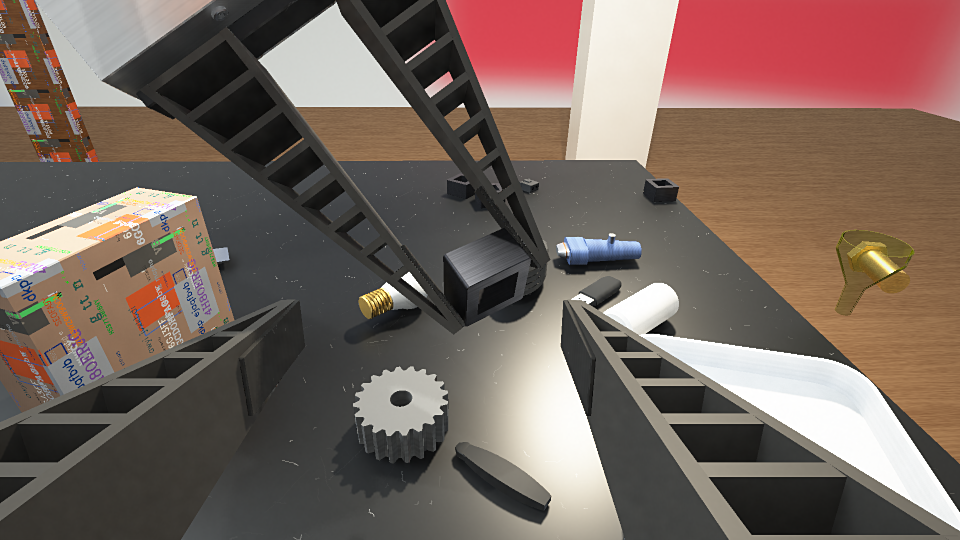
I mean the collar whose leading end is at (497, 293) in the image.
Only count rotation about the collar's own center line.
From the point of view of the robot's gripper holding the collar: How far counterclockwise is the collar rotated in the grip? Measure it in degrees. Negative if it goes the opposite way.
21
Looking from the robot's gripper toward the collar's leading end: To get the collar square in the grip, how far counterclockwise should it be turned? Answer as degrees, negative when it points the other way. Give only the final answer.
-21
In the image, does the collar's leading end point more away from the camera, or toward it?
Toward
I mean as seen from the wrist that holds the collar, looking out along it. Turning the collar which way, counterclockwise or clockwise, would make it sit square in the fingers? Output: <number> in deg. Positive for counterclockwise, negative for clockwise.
-21
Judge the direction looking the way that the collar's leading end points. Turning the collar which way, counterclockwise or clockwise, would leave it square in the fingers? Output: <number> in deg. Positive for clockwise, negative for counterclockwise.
21
